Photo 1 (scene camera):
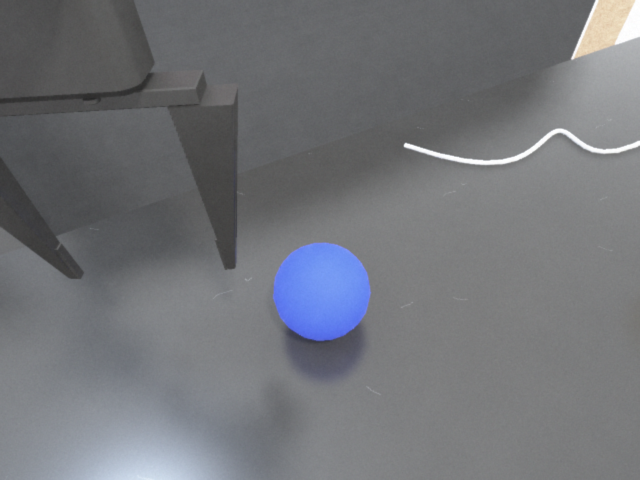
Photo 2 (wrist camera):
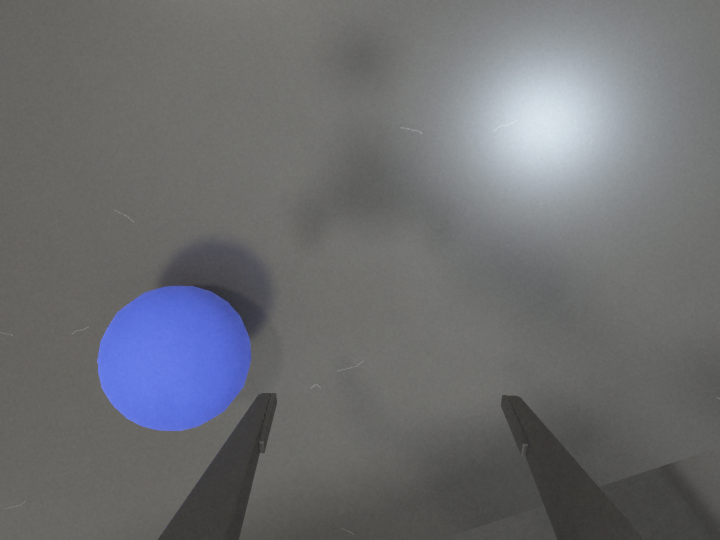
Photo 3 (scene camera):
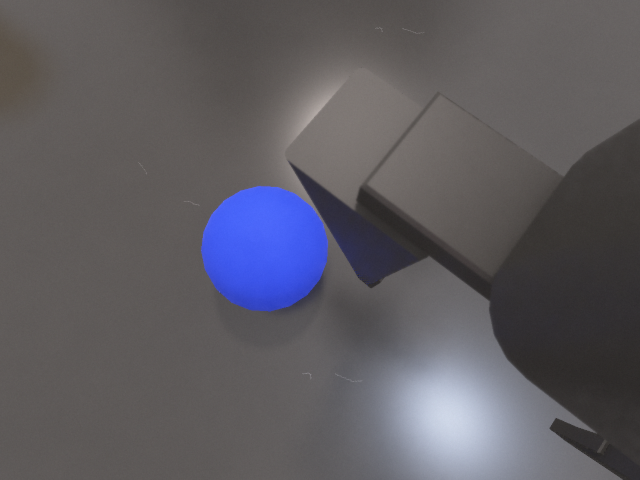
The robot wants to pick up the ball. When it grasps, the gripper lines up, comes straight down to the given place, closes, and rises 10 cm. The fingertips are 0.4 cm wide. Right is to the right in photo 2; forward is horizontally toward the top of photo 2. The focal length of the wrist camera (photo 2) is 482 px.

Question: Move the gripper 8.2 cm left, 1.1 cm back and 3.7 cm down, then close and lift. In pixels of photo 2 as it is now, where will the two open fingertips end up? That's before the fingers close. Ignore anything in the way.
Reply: [91, 360] and [271, 362]

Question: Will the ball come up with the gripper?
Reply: Yes.
